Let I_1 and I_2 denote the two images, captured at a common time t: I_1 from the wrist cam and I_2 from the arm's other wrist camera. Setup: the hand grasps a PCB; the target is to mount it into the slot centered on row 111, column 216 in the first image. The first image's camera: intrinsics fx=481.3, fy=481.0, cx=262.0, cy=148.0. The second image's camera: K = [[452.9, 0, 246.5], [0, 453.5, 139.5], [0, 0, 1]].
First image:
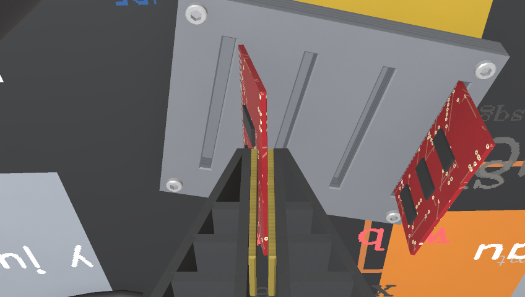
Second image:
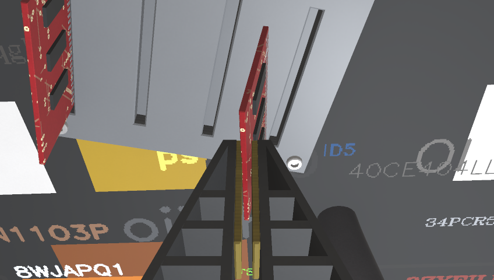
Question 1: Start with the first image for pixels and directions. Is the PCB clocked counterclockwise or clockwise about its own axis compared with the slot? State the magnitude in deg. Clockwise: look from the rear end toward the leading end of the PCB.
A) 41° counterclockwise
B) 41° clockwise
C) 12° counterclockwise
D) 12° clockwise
C
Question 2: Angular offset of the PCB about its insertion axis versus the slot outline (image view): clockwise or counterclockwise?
counterclockwise
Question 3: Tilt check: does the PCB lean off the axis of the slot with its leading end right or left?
Left
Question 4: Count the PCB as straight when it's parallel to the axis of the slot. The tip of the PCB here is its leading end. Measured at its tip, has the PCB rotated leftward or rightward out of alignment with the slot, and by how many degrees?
Leftward, 10°
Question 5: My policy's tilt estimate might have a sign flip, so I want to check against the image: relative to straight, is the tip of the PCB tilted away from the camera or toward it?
The tip is tilted away from the camera.
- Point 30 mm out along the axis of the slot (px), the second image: (300, 142)
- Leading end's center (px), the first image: (244, 123)
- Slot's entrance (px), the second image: (292, 85)
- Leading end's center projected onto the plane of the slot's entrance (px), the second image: (264, 83)
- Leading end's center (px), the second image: (264, 92)
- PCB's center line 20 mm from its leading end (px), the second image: (253, 137)
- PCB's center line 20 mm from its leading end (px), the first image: (255, 155)
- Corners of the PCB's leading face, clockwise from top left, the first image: (238, 47), (243, 46), (249, 187), (244, 187)
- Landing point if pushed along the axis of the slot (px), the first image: (244, 113)
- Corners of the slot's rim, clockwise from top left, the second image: (310, 8), (323, 10), (277, 146), (267, 144)
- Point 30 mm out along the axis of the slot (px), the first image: (208, 175)
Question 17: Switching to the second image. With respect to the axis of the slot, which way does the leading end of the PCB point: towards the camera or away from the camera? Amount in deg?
9° towards
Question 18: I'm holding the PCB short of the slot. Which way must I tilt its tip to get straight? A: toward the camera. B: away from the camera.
B
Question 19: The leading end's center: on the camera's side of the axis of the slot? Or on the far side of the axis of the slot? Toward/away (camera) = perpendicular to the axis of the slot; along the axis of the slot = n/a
Camera's side
